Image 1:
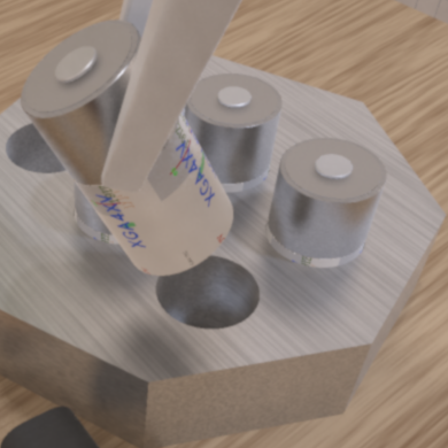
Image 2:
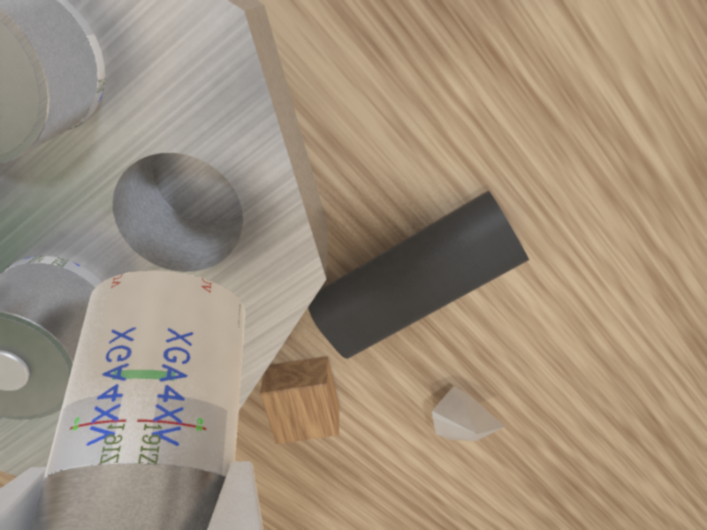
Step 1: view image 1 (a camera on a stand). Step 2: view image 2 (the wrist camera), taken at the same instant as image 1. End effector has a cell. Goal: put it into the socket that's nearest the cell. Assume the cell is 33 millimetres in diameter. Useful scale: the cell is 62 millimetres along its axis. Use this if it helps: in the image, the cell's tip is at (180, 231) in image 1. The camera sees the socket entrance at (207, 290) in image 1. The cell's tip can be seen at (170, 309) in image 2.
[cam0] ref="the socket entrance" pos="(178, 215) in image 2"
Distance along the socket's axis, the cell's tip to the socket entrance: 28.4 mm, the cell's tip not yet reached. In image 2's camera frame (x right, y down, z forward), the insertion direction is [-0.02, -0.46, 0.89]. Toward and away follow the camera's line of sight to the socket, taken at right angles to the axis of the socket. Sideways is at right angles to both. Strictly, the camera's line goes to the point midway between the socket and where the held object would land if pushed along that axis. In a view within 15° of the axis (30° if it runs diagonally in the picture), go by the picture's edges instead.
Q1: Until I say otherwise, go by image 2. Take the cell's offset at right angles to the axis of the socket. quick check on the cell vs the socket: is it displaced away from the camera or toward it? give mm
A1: away from the camera, 7 mm

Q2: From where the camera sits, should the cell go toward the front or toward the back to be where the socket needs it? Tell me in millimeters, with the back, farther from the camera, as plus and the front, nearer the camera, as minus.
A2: -7 mm

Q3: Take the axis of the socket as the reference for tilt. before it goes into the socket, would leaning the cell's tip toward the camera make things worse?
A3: yes

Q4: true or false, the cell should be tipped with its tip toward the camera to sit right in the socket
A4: false
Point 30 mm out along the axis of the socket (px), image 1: (218, 218)
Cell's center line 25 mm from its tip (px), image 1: (142, 171)
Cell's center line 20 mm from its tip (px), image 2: (156, 395)
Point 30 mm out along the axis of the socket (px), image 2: (141, 269)
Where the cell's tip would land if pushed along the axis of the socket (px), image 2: (199, 253)
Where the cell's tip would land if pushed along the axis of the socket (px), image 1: (173, 299)
